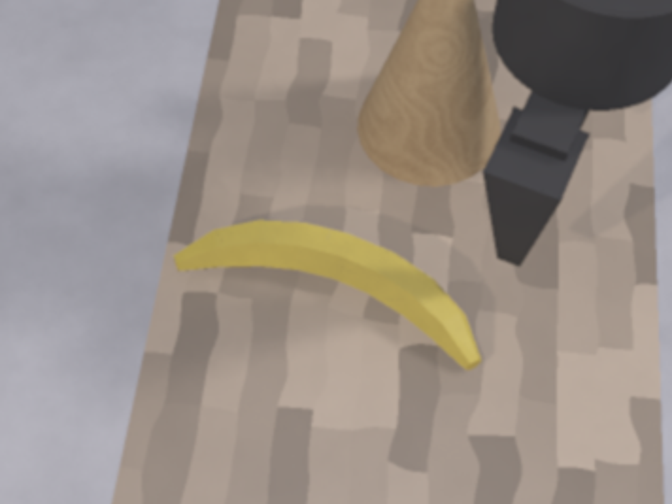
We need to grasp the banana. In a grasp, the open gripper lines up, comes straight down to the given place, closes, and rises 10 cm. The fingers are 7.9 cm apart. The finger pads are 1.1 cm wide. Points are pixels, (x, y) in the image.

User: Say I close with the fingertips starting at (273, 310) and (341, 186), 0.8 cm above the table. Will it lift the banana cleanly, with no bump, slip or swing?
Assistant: Yes
